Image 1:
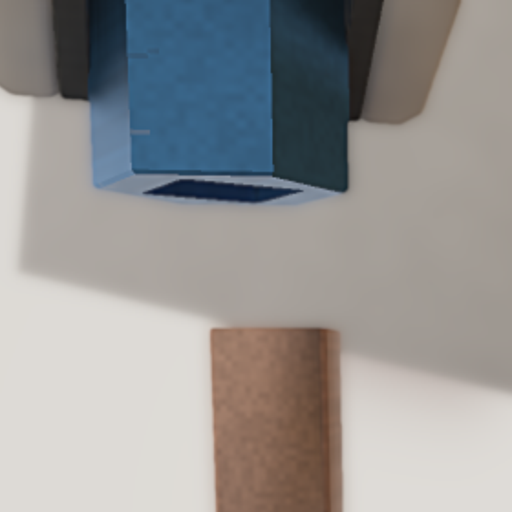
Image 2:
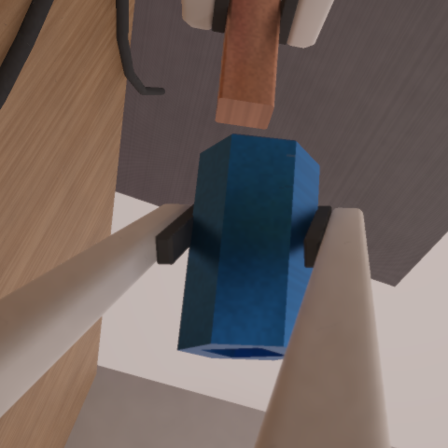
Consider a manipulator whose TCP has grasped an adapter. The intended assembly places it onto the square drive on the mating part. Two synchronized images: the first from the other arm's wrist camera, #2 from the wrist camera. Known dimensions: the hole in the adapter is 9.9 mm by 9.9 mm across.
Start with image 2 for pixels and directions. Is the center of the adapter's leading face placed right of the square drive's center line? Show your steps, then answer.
Leading end at x=261, y=158, square drive at x=244, y=114
Gap along the axis ≈ 10.4 mm
Pushed straight on, it lands at x=265, y=103
Its miss has a component of 20.4 px right
Scale that way ≈ 5.8 px/mm
Offset = 20.4 / 5.8 = 3.5 mm
Answer: yes
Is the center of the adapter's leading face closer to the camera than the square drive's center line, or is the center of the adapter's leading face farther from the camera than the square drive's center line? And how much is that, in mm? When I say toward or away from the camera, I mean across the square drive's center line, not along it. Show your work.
Image 2: leading end at x=261, y=158, square drive at x=244, y=114
Image 1: leading end at x=221, y=192, square drive at x=277, y=328
Let g be the gap along the axis, d the offset away from image 2's camera, and s the offset to the right in image 2
s ≈ 3.5 mm
In image 2 it looks 7.0 mm out along the axis: 0.89 g + 0.47 d - 0.01 s = 7.0
In image 1 it looks 10.5 mm out along the axis: 1.0 g - 0.03 d = 10.5
Solving: g = 10.4 mm, d = -4.7 mm
Answer: 4.7 mm closer
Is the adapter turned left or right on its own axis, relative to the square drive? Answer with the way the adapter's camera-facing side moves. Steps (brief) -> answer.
Across its leading end, its midline runs from x=215, y=163 to x=308, y=152
Matched to the square drive, that would run from x=208, y=150 to x=311, y=165
So it's rolled about 34° left
Answer: left
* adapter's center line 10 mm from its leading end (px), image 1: x=218, y=58
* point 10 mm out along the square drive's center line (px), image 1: x=274, y=205
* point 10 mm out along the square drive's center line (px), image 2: x=239, y=165
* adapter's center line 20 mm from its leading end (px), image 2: x=251, y=273
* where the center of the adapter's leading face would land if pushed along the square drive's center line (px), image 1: x=226, y=326
